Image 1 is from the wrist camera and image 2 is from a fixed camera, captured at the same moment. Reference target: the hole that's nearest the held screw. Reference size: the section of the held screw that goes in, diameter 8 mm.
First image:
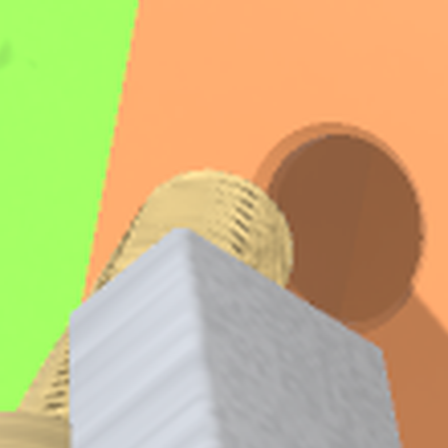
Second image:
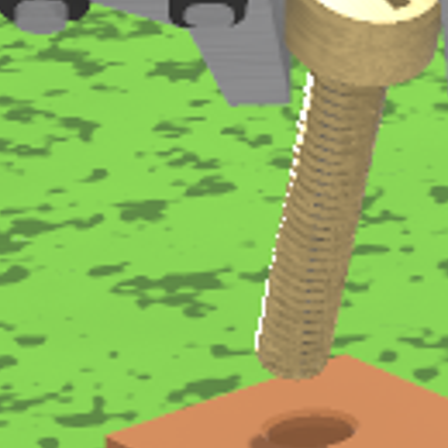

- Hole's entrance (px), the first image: [334, 229]
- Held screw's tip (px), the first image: [213, 247]
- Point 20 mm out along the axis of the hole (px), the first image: [94, 265]
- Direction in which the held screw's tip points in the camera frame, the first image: [0.19, -0.24, 0.95]
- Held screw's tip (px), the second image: [291, 354]
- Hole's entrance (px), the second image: [309, 427]
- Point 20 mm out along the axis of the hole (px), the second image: [299, 248]
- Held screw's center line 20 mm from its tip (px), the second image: [319, 218]
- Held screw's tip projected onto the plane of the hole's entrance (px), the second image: [295, 425]
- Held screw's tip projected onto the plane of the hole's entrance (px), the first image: [304, 233]
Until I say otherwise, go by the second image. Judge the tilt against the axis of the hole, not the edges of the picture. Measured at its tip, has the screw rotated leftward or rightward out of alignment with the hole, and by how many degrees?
Leftward, 10.5°
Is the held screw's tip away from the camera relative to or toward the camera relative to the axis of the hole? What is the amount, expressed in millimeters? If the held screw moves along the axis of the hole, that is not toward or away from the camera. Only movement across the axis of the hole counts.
Away, 0.9 mm
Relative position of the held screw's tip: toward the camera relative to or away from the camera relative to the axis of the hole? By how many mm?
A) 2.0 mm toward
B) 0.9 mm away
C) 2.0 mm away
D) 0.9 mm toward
B
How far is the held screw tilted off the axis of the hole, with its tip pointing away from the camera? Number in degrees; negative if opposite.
25.0
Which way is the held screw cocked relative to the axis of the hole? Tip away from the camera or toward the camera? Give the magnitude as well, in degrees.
Away, 25.0 deg
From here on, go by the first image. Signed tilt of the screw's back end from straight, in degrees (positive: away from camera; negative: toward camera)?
-22.4°
